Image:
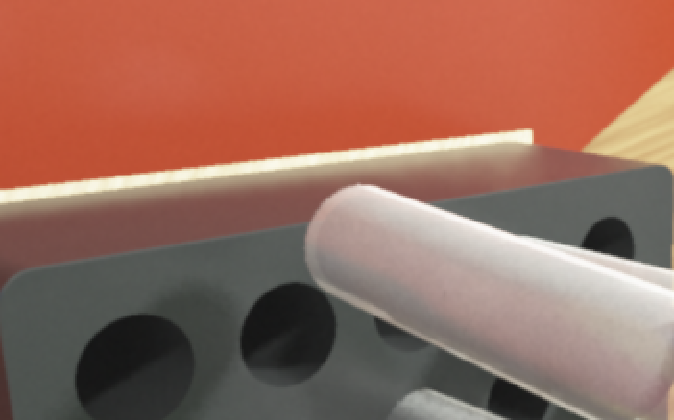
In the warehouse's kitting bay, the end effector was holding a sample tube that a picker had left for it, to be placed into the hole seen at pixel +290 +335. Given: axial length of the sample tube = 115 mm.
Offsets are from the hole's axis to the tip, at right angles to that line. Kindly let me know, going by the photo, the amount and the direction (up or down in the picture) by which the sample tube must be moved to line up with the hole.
Down, 18.3 mm
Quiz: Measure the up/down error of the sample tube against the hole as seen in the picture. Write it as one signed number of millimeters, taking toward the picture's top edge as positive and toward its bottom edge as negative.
+18.3 mm
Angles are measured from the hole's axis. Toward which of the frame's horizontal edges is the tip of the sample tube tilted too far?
Toward the top edge
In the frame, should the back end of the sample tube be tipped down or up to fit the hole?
up
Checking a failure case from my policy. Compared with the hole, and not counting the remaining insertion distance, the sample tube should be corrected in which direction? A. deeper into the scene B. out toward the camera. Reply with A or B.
A
